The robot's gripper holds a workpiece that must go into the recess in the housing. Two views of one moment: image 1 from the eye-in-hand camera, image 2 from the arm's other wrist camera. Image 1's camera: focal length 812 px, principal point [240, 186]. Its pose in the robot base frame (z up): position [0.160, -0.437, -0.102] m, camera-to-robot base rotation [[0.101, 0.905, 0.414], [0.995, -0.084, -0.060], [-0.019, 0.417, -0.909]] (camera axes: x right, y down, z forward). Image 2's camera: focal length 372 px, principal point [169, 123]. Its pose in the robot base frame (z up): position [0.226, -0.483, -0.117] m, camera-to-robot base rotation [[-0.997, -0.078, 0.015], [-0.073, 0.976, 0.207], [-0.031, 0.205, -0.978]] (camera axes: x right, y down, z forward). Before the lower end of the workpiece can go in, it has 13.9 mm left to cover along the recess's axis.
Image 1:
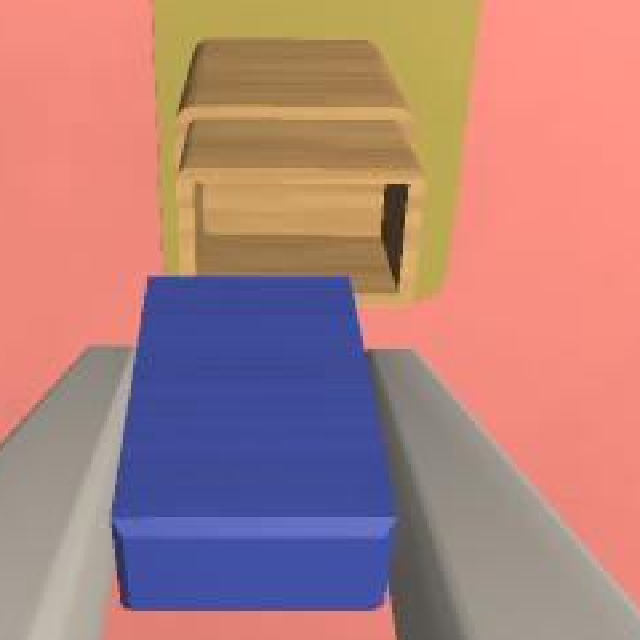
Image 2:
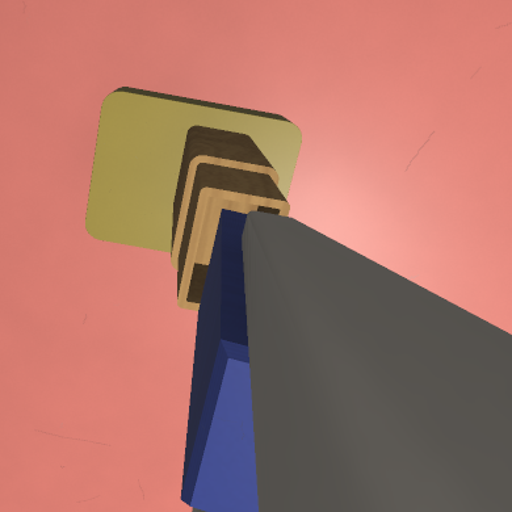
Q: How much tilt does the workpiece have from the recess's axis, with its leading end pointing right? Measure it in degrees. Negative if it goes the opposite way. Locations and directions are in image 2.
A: 6
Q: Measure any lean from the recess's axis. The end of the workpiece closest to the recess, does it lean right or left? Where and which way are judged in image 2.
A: It leans right.
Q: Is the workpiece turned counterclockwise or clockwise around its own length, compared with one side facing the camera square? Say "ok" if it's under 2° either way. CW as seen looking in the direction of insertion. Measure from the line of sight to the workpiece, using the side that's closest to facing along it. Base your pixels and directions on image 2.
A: Clockwise
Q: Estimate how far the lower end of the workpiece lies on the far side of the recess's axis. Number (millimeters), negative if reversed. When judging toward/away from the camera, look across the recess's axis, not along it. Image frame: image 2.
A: -6.5
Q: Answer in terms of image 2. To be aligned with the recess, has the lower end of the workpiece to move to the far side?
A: Yes
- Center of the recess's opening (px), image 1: [298, 240]
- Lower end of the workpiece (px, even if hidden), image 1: [248, 311]
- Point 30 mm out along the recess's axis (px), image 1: [313, 391]
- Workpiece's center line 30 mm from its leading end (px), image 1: [252, 545]
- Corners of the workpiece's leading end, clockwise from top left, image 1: [157, 277], [339, 277], [334, 342], [161, 342]
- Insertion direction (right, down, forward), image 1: [0.02, -0.42, 0.91]
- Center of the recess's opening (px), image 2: [231, 256]
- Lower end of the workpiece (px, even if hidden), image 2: [239, 266]
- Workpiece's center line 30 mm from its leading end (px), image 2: [251, 424]
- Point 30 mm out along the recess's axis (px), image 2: [258, 368]
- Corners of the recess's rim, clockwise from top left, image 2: [208, 196], [280, 209], [253, 313], [186, 301]
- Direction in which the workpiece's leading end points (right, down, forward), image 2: [0.14, -0.21, 0.97]
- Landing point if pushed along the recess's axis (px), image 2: [230, 230]
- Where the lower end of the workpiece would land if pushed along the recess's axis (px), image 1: [249, 251]
